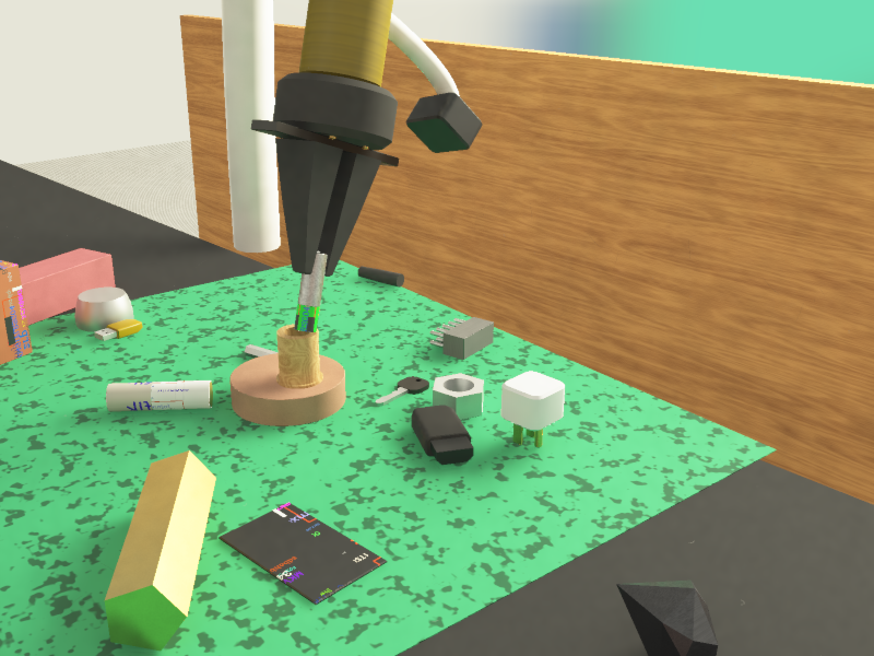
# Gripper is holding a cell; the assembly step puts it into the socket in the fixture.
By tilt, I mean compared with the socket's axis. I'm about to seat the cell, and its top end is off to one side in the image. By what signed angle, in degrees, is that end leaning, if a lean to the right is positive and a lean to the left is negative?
11°
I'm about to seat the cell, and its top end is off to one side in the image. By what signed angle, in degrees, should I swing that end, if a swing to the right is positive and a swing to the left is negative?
-11°
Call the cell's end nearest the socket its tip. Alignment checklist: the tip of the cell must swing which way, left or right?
right
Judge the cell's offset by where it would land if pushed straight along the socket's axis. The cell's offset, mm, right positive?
5 mm
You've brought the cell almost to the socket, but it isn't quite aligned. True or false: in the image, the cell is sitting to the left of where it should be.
False
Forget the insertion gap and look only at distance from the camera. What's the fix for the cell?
Move it away from the camera.
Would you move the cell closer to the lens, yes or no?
No
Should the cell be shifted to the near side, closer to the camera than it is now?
No
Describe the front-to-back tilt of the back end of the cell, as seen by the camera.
Leaning away from the camera
